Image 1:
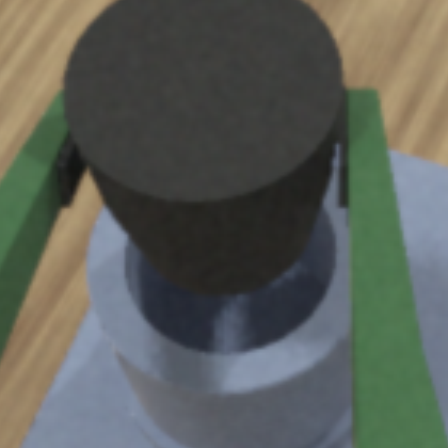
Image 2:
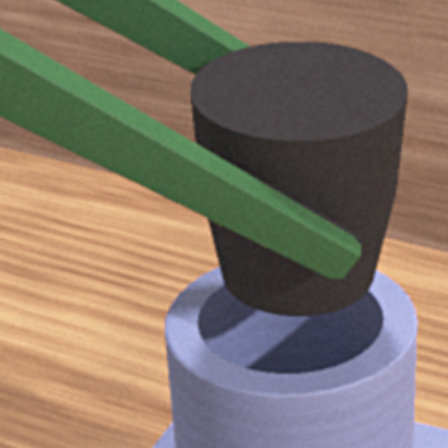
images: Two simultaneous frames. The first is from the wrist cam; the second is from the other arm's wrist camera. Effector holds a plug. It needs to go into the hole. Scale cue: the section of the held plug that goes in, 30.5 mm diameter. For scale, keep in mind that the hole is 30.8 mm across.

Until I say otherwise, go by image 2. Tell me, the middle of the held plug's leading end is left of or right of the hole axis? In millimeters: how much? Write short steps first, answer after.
Leading end at (298, 272), hole at (290, 318)
Gap along the axis ≈ 9.1 mm
Pushed straight in, it lands at (299, 318)
Its miss has a component of 8.9 px right
Scale that way ≈ 6.05 px/mm
Offset = 8.9 / 6.05 = 1.5 mm
Answer: right, 1.5 mm

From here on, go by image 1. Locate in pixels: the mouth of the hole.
(230, 252)

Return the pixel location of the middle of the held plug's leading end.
(225, 214)

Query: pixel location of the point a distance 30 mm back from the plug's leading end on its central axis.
(205, 92)

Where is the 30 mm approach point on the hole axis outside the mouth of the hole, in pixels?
(208, 148)

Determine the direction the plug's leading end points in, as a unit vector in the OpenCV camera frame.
[0.00, 0.56, 0.83]

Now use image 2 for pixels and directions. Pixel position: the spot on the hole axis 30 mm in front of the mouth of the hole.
(285, 157)

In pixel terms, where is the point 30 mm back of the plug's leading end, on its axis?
(298, 105)

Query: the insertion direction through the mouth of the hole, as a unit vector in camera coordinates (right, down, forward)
[0.03, 0.82, 0.57]

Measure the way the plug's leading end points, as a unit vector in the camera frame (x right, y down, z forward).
[0.01, 0.81, 0.59]

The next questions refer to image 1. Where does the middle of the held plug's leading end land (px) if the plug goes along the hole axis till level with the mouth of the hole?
(231, 242)
